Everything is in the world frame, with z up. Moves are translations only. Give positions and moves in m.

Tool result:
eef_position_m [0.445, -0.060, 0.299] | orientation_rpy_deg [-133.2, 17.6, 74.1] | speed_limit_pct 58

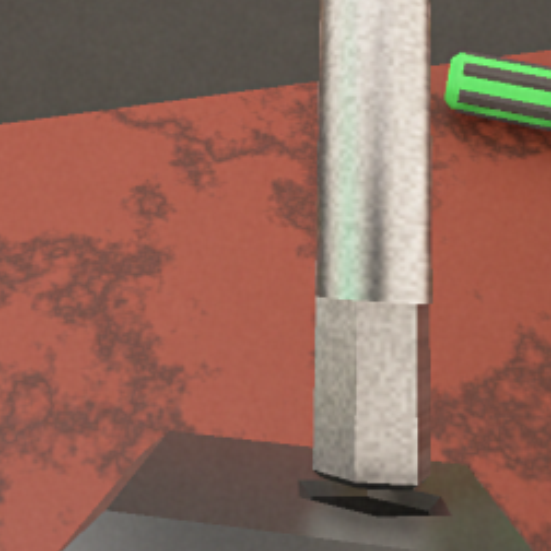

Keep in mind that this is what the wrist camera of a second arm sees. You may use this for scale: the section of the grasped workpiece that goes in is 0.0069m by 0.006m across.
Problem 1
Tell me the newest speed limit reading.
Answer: 58%

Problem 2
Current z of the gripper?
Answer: 0.299 m

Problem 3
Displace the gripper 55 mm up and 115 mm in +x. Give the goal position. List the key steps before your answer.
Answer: Now at [0.445, -0.060, 0.299]
Move by [0.115, 0.000, 0.055]
x: 0.445 + 0.115 = 0.560
y: -0.060 + 0.000 = -0.060
z: 0.299 + 0.055 = 0.354
Answer: [0.560, -0.060, 0.354]
